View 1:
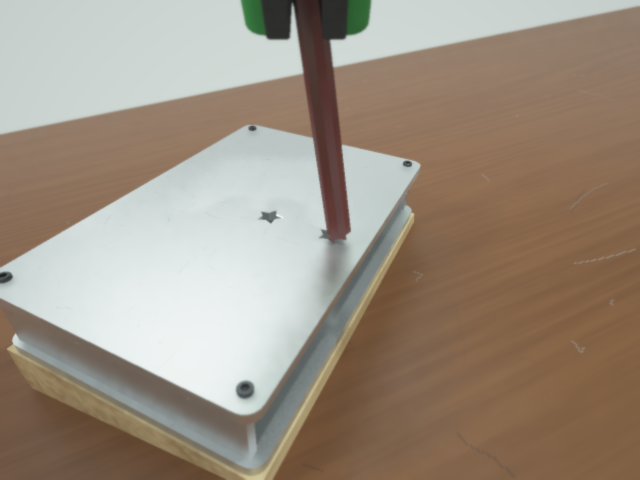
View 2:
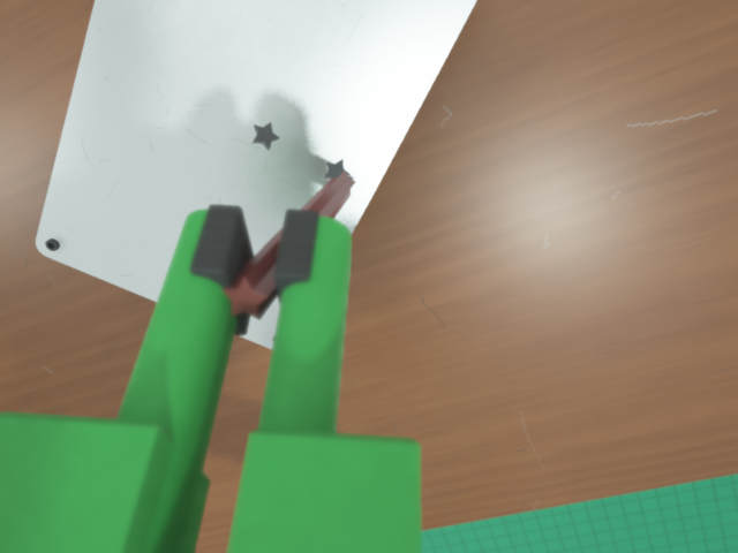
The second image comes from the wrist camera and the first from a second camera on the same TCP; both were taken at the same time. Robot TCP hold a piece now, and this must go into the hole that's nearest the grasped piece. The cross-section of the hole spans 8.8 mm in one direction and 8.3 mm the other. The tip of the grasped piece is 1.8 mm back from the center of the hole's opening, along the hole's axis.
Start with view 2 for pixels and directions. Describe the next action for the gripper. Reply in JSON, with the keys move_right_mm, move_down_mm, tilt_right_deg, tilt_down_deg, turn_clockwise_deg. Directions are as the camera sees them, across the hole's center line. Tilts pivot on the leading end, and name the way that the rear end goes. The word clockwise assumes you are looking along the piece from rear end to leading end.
{"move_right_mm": -2.5, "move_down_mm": -3.0, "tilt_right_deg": 10, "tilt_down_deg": 1, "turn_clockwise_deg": 23}
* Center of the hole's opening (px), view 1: [330, 234]
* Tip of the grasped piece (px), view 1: [339, 235]
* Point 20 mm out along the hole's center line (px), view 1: [334, 181]
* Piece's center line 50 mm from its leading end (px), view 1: [318, 78]
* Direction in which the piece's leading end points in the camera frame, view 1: [0.13, 0.80, 0.59]
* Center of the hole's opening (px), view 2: [336, 172]
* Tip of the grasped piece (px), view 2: [344, 183]
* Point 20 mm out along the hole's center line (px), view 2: [333, 189]
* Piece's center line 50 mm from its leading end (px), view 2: [299, 236]
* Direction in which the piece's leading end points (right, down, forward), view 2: [0.16, -0.42, 0.90]
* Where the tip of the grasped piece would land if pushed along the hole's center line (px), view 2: [344, 182]
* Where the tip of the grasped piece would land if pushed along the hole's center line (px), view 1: [338, 240]
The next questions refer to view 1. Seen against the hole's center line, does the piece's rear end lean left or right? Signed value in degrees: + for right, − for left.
-9.9
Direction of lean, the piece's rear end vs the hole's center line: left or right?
Left
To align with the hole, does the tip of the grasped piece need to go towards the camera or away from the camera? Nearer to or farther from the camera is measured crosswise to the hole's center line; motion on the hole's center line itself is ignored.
Away
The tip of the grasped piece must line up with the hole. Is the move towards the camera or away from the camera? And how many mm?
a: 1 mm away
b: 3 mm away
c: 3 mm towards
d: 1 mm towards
b
